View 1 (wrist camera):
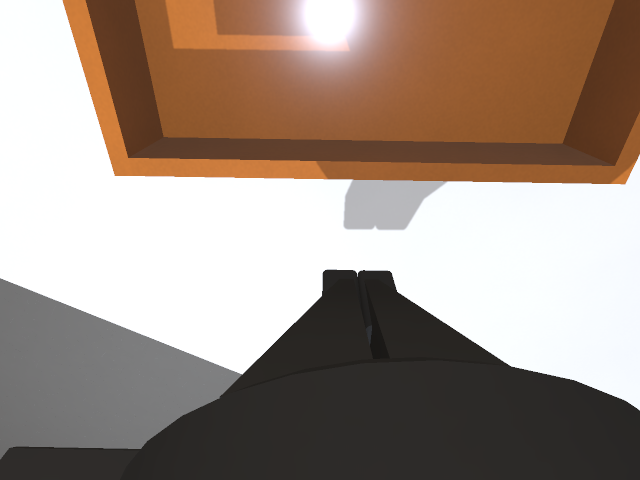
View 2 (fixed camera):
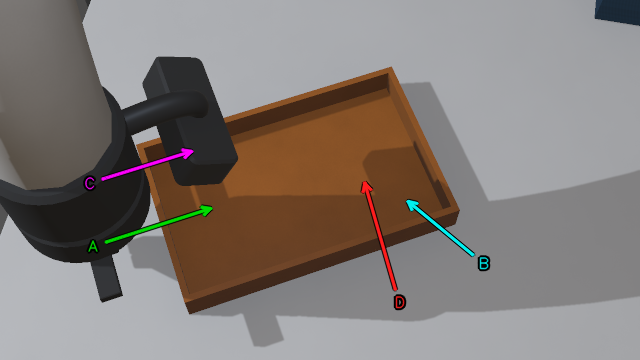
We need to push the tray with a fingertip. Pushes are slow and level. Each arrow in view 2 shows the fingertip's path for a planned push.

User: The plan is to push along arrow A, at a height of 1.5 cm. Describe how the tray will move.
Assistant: It slides along with almost no turn.
